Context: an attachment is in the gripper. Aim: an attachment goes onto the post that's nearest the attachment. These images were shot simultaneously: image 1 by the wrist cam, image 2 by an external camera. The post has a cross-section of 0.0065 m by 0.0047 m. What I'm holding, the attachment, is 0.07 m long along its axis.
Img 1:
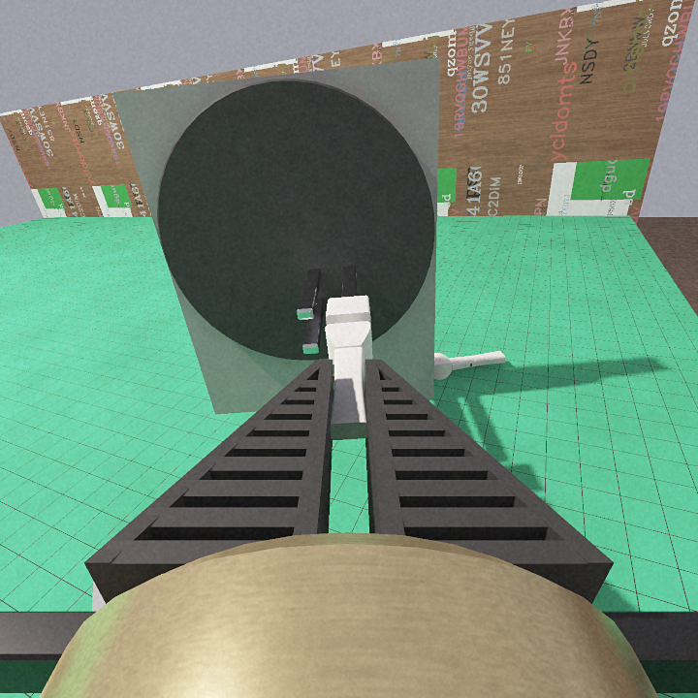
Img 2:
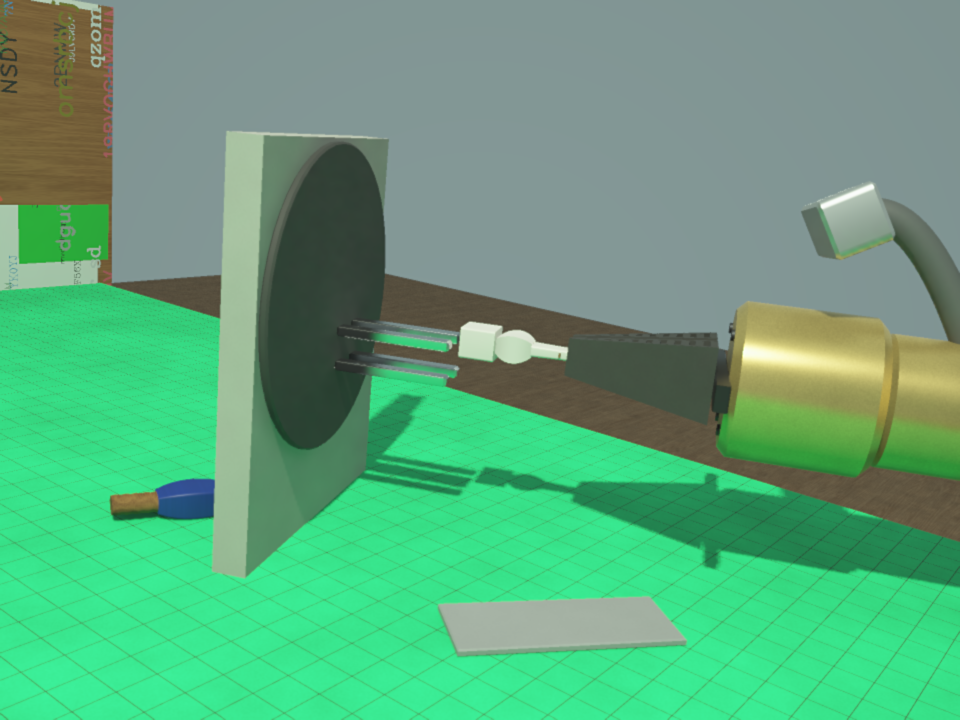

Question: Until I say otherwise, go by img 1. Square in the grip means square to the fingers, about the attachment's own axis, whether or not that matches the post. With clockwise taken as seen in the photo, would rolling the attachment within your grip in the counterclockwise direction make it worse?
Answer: Yes
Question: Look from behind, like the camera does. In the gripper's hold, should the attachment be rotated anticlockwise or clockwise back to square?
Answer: It should be rotated clockwise by 5 degrees.
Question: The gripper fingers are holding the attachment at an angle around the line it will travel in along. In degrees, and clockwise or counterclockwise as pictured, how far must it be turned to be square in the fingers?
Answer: 5 degrees, clockwise
